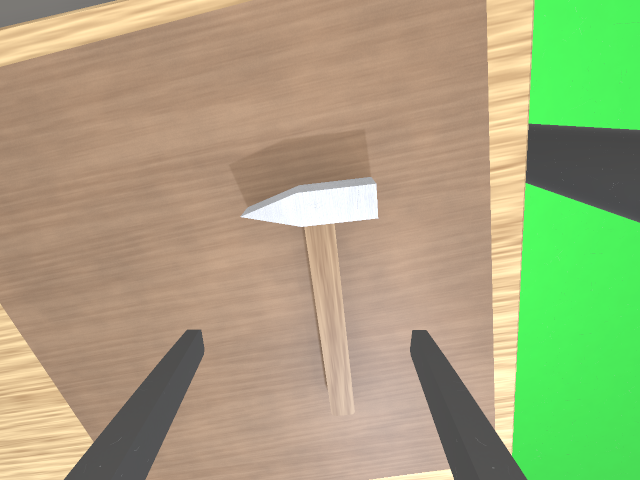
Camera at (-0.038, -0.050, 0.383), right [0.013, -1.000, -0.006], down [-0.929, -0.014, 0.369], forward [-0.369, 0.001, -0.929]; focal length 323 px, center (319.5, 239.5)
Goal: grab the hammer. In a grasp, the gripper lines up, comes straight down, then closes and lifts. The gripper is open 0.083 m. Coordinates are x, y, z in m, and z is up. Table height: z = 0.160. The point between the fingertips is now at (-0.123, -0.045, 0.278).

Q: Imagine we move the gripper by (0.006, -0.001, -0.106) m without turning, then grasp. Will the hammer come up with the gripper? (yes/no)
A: yes

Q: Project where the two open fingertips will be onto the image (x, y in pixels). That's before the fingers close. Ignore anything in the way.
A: (255, 232) and (375, 232)

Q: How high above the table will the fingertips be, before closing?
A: 0.013 m
